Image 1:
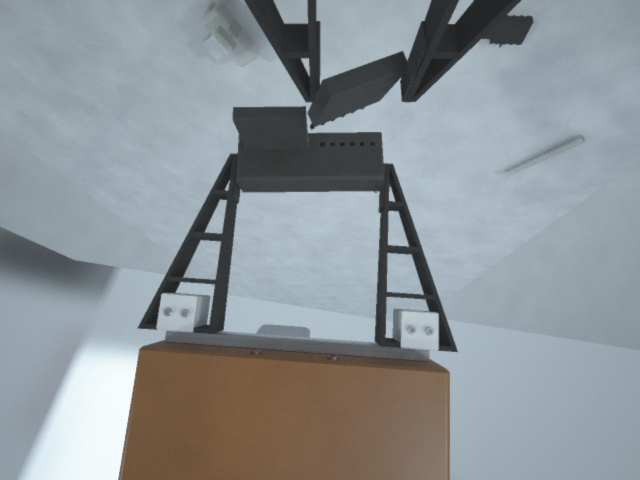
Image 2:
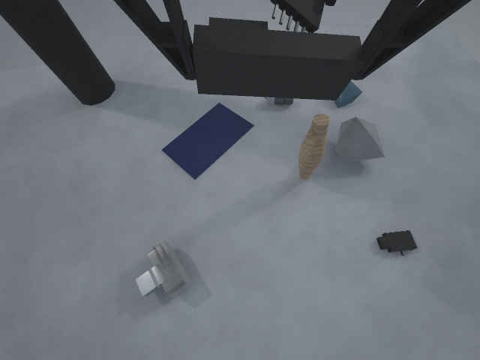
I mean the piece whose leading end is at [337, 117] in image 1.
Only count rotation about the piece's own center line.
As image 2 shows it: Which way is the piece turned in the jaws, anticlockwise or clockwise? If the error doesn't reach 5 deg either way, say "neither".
Clockwise
